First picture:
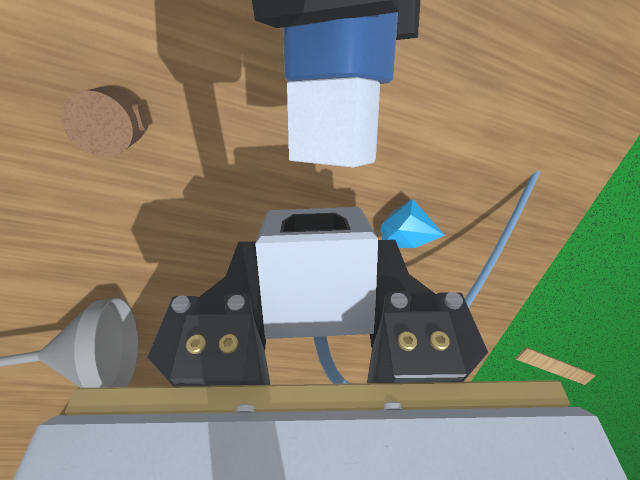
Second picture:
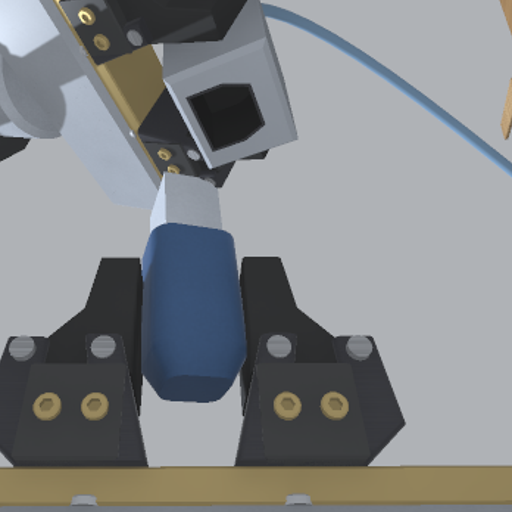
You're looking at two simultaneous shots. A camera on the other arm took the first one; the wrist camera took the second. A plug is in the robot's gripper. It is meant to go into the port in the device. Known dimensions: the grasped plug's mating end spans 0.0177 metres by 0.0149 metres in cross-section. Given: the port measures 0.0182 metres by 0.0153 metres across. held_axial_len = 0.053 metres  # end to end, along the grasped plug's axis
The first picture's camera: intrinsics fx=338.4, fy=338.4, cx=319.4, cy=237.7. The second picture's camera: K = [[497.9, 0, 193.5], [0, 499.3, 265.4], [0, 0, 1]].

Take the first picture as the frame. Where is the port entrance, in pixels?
(314, 221)
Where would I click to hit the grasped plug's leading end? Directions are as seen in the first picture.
(337, 160)
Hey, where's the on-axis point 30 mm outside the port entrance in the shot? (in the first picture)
(311, 117)
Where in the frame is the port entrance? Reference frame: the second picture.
(228, 115)
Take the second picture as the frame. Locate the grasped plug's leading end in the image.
(184, 199)
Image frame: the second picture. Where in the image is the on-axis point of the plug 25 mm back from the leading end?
(188, 276)
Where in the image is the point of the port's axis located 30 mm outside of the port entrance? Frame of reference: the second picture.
(237, 193)
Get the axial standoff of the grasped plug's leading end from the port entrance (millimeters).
20
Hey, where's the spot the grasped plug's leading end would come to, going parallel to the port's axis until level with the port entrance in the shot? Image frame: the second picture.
(183, 149)
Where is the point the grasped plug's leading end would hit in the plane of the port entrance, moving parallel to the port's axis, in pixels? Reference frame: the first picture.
(338, 240)
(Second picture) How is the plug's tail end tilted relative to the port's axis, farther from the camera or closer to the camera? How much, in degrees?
1.2 deg farther
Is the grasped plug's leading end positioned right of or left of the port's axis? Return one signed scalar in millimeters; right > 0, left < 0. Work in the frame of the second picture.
-13
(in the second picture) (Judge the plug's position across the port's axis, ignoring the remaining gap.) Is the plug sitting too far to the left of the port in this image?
Yes
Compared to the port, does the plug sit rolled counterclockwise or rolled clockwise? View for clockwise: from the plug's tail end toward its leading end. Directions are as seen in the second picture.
clockwise
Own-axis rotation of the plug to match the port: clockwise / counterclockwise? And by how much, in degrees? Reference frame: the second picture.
38.7 deg counterclockwise
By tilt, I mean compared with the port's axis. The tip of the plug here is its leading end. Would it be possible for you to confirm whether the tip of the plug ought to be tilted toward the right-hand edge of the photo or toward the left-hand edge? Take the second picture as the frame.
It ought to be tilted toward the right-hand edge.
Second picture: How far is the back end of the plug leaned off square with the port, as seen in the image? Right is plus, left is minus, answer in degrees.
1.6°
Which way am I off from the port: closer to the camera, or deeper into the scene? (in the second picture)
Deeper into the scene.
